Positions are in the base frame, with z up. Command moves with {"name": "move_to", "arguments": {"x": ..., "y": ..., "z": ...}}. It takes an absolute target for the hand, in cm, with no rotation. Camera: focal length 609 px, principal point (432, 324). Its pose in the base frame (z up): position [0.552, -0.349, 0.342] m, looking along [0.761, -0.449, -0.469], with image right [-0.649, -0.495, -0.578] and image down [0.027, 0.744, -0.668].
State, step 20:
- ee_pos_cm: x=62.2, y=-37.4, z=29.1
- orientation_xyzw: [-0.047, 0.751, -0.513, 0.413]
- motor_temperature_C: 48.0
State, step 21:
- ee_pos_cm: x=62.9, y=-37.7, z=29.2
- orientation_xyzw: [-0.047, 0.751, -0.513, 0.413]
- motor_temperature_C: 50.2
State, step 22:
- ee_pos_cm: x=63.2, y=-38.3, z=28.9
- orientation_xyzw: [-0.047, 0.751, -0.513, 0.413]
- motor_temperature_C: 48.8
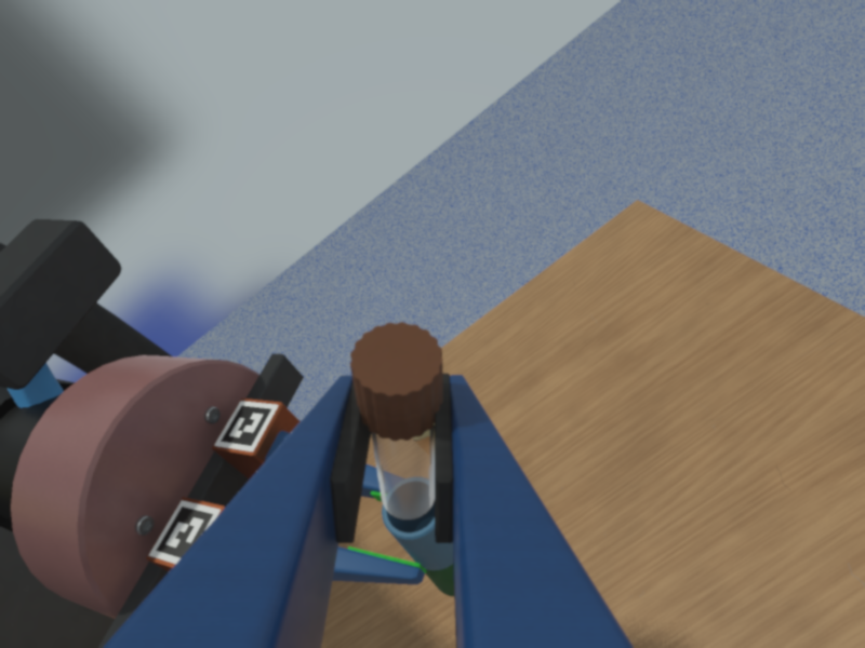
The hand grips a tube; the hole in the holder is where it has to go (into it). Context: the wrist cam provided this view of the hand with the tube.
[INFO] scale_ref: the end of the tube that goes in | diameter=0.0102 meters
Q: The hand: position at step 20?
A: x=62.2, y=-37.4, z=29.1
